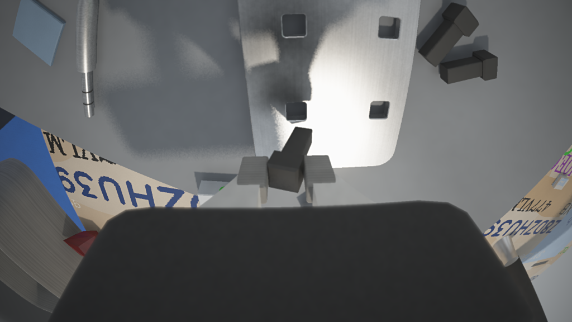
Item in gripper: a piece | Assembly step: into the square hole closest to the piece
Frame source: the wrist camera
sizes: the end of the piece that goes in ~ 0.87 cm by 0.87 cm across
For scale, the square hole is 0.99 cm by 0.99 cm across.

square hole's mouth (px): (296, 111)
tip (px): (303, 135)
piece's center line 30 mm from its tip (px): (284, 175)
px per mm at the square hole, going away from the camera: 1.8
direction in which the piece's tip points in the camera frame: [0.30, -0.59, 0.75]
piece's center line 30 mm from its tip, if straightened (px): (308, 178)
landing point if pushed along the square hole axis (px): (302, 125)
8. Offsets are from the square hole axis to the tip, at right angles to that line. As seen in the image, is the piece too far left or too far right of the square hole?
Too far right
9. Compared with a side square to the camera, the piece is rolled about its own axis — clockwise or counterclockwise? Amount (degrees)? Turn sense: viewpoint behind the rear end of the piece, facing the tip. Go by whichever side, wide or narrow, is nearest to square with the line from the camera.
counterclockwise, 20.1°
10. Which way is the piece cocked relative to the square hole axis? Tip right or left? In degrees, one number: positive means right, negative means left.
+17.8
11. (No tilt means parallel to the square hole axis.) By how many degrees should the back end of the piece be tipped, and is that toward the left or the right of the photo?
17.8°, toward the right.
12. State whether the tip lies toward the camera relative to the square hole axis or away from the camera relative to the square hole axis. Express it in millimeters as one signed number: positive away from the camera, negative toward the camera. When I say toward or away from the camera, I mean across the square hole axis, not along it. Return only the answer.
+7.8
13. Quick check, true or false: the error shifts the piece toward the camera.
False
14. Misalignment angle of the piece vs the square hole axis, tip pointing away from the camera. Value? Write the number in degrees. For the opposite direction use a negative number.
+3.3
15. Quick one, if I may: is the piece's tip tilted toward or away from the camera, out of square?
Away
